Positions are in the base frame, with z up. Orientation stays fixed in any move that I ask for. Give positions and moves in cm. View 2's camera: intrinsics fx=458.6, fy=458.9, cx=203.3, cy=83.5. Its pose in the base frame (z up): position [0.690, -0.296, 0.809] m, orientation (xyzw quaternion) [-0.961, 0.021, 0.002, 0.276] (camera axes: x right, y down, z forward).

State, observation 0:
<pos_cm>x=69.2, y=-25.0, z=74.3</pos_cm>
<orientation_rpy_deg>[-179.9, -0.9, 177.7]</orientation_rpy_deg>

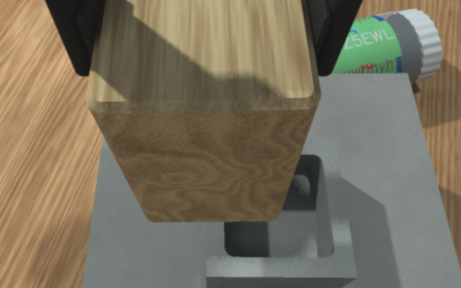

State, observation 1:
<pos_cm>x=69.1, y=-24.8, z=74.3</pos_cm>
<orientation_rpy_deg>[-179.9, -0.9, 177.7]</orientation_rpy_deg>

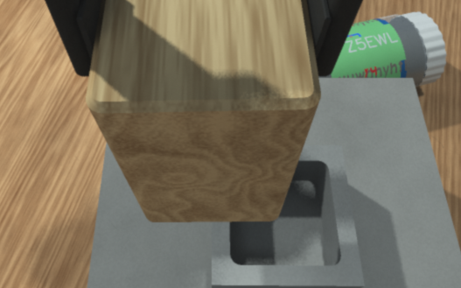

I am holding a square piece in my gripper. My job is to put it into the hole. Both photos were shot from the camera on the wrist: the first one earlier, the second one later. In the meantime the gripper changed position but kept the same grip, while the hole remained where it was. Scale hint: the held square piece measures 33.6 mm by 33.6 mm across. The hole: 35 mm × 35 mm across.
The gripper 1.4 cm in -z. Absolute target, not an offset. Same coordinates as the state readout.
x=69.1, y=-24.8, z=72.9
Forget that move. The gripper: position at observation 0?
x=69.2, y=-25.0, z=74.3
